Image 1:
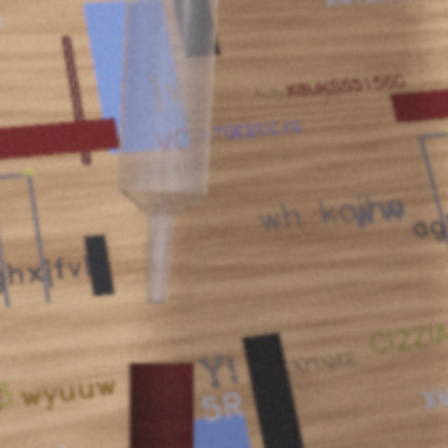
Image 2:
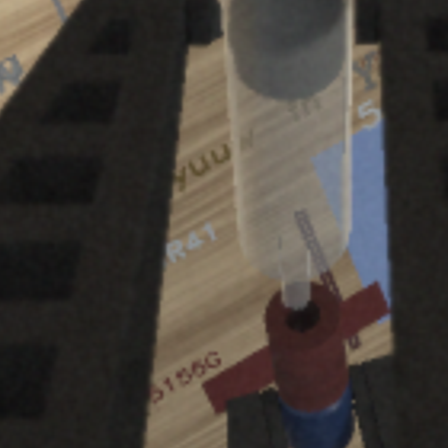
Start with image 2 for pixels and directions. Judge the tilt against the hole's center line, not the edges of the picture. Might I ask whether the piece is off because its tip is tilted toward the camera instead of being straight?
No
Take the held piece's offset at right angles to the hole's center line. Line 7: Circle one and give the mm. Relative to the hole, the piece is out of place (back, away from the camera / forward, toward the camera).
Forward, toward the camera, 3 mm
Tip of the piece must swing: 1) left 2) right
2
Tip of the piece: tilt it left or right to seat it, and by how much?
Right by 4°
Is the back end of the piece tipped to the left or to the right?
right
